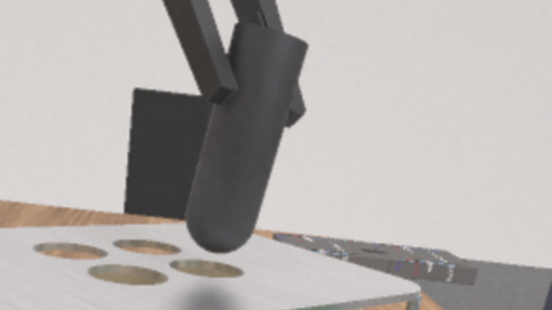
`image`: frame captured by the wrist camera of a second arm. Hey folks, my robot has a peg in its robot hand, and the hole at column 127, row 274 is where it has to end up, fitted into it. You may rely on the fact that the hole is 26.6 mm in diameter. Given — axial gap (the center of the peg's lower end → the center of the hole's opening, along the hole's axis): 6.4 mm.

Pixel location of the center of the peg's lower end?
x=211, y=251

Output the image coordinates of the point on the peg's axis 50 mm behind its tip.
x=253, y=100

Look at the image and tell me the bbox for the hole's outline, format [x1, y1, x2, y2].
[86, 264, 168, 285]

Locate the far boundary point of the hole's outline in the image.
x=130, y=265

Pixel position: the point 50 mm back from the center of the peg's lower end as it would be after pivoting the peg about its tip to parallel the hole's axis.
x=231, y=95

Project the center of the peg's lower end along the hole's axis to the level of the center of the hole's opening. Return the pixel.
x=209, y=270

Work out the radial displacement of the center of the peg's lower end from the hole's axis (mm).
33.4 mm
